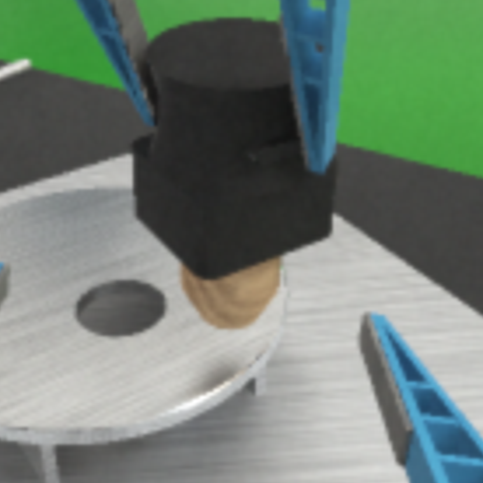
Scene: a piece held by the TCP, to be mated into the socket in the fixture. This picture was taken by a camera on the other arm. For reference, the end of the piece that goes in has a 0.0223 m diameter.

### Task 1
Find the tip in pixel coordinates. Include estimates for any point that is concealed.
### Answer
(229,310)
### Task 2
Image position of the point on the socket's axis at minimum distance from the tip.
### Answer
(117,271)
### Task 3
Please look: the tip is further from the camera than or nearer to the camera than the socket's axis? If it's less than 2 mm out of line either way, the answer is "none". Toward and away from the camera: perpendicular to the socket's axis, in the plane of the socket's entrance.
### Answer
Nearer
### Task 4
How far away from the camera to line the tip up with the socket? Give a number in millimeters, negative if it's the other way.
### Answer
17.9
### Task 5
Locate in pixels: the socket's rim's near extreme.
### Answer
(120,336)
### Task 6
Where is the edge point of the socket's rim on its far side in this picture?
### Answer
(121,279)
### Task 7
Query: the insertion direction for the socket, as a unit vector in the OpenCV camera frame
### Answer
[0.04, 0.85, 0.53]
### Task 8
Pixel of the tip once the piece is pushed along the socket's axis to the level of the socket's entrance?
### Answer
(229,347)
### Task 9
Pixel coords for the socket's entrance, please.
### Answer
(121,307)
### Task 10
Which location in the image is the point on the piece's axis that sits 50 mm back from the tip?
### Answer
(234,115)
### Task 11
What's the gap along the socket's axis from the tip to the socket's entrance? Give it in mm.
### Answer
11.2 mm
